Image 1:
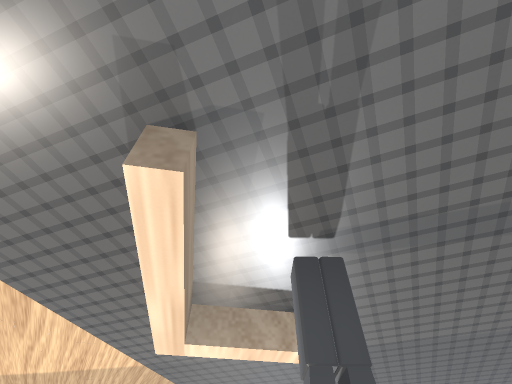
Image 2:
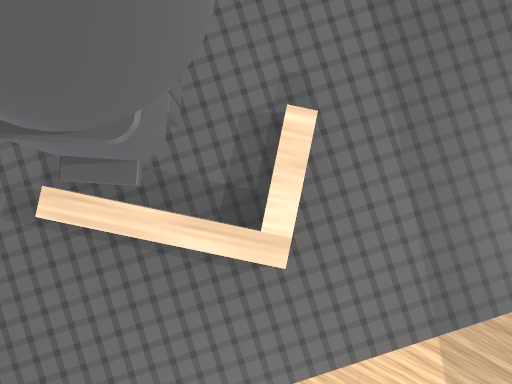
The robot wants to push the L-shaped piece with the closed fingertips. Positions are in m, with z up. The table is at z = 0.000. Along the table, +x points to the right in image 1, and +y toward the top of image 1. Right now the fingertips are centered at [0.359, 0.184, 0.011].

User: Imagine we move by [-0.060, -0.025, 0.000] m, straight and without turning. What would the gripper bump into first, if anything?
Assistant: The L-shaped piece
